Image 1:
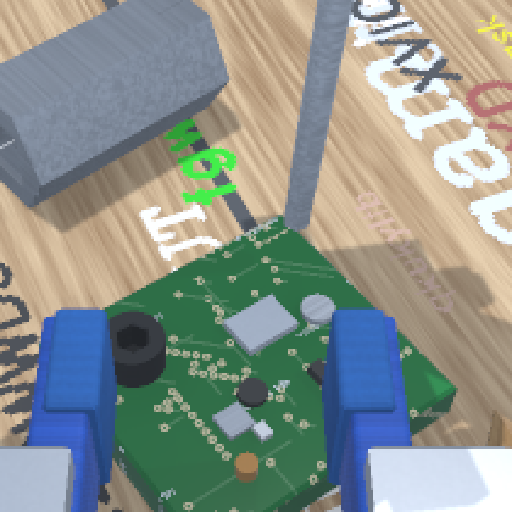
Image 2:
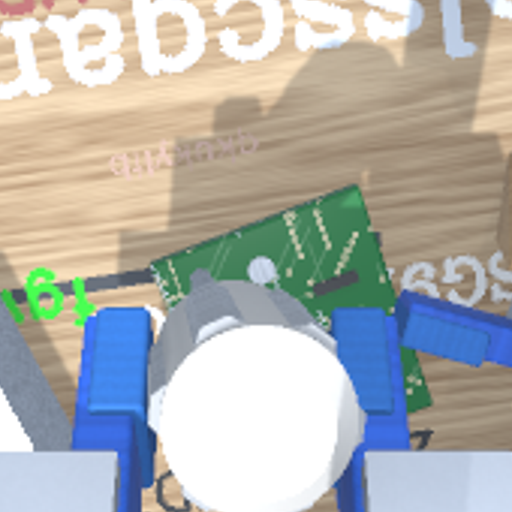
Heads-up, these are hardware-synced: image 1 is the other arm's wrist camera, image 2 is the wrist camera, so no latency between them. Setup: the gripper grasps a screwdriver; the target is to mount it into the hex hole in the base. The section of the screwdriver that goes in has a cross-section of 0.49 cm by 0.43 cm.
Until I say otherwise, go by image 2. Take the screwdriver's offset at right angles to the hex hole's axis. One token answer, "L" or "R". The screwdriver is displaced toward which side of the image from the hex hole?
L

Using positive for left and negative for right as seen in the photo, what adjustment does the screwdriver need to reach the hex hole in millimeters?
-16.1 mm

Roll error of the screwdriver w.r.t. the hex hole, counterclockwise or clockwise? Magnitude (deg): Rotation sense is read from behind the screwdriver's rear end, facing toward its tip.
4.8 degrees clockwise

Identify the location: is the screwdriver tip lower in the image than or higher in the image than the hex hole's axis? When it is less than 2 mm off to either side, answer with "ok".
higher

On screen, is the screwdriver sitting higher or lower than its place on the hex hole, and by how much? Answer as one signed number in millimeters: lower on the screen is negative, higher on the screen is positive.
+33.8 mm

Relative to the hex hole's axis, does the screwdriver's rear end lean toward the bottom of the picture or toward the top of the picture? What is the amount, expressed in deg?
0.7 degrees up

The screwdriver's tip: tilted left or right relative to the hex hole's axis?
left
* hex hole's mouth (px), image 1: x=132, y=337
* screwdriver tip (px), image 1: x=296, y=222
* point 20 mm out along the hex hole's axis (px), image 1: x=126, y=258
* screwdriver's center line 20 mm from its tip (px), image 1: x=310, y=142
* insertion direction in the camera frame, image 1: [-0.02, 0.55, 0.83]
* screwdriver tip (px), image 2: x=200, y=278
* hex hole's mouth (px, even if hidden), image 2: x=272, y=425
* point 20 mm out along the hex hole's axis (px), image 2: x=279, y=452
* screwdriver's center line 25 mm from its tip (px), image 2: x=207, y=296
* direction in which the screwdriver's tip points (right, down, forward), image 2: [-0.09, -0.24, 0.97]
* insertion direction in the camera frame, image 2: [-0.04, -0.25, 0.97]
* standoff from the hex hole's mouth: 0.24 cm
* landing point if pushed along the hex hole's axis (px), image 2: x=200, y=277
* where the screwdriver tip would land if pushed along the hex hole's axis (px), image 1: x=294, y=231

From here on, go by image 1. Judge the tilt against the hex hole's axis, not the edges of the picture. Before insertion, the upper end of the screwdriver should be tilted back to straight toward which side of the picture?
Left

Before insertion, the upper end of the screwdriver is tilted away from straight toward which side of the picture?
Right
